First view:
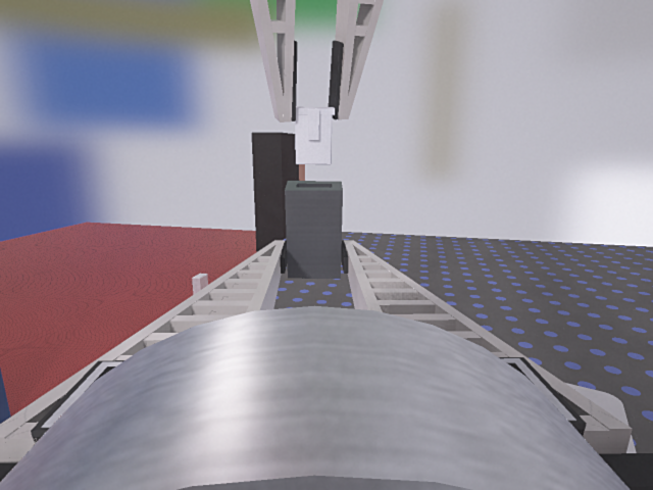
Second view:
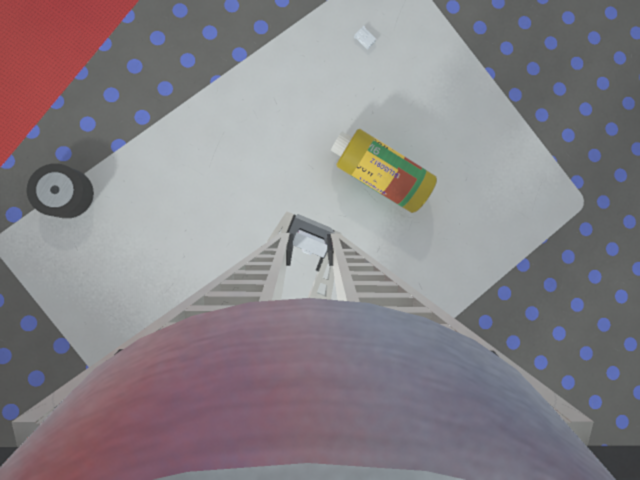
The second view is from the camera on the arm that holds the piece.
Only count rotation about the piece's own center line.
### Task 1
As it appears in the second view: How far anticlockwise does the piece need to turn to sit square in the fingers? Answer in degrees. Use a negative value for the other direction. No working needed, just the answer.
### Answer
22

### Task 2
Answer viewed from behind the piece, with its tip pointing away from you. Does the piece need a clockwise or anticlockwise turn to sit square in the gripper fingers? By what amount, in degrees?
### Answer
22 deg anticlockwise
